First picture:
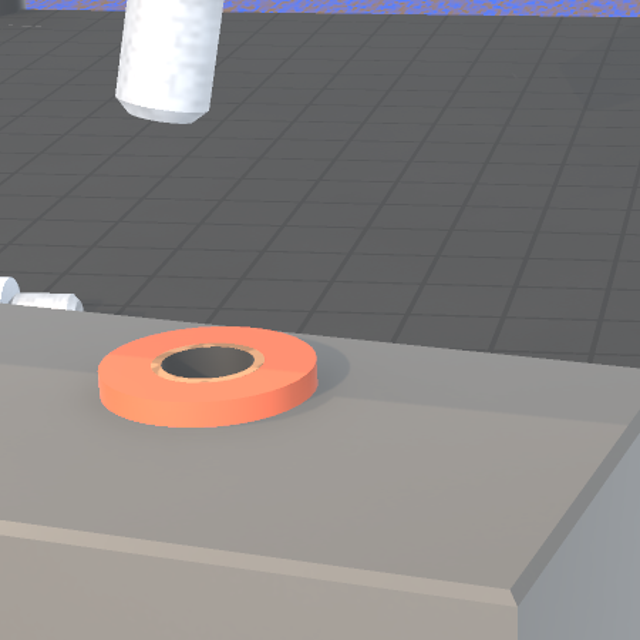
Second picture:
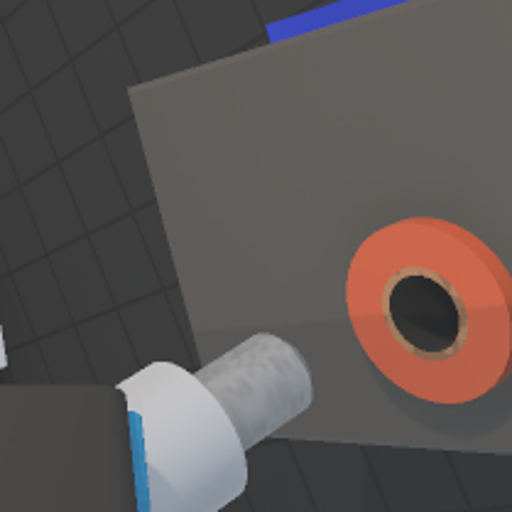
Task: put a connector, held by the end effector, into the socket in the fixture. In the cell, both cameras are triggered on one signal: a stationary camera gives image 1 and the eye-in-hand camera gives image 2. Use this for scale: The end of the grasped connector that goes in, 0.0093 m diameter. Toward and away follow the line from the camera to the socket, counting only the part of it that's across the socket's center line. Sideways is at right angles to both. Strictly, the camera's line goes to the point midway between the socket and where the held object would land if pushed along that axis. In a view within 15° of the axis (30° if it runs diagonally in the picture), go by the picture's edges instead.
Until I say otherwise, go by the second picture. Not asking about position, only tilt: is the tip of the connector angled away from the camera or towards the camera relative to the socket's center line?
towards

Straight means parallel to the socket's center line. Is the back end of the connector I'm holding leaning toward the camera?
No.

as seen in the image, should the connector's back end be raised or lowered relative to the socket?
it should be raised.

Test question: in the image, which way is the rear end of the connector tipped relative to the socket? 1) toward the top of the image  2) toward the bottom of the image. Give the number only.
2

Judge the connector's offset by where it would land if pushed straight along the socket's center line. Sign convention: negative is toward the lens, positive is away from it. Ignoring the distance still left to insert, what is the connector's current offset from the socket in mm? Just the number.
-3

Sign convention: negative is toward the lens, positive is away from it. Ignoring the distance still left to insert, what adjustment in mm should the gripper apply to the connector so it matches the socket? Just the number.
3
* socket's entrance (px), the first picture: x=207, y=362
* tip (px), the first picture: x=160, y=116
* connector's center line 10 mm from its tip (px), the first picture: x=173, y=16
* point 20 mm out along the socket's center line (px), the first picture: x=194, y=177
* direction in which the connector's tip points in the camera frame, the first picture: [-0.17, 0.95, 0.27]
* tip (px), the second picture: x=288, y=365
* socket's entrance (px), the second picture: x=423, y=313
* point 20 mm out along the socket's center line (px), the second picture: x=319, y=366
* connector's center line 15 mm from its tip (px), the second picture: x=185, y=434
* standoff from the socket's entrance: 27 mm
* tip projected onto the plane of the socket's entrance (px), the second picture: x=433, y=294
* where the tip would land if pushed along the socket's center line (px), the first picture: x=179, y=367

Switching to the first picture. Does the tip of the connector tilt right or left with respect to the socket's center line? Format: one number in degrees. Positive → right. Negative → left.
-11

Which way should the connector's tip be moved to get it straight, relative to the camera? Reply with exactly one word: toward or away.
away

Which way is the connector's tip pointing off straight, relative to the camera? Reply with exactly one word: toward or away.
toward
